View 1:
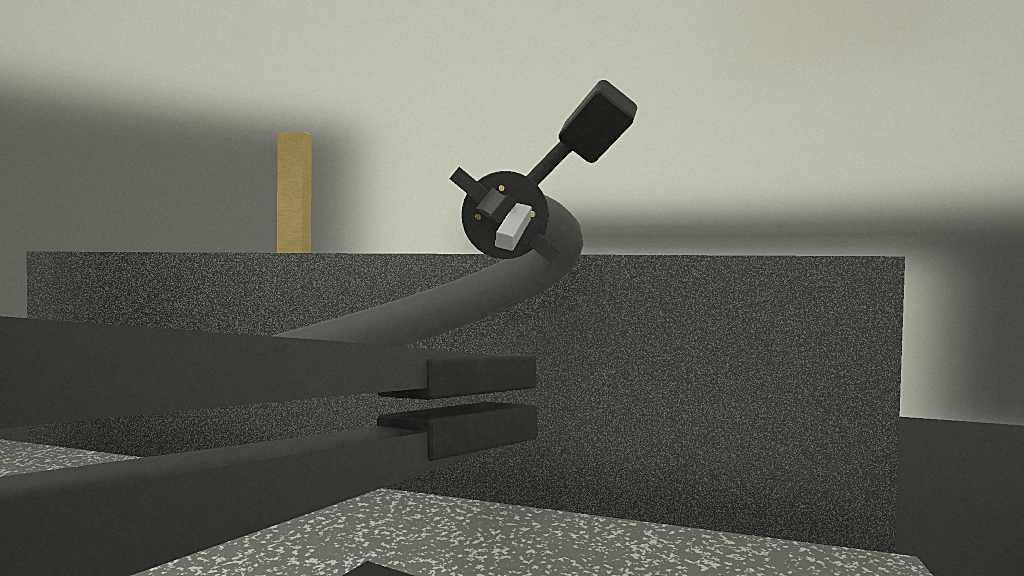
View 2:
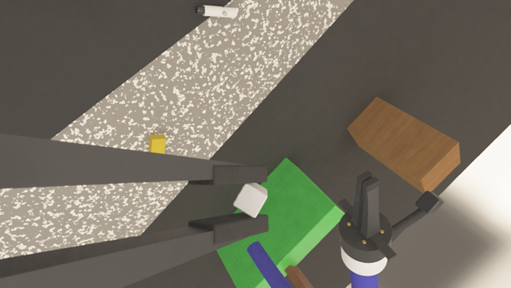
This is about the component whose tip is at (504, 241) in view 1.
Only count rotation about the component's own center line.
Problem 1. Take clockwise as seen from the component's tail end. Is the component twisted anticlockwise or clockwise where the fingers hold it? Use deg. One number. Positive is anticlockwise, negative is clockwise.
-32
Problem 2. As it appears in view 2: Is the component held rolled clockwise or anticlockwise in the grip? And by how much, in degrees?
clockwise, 32°
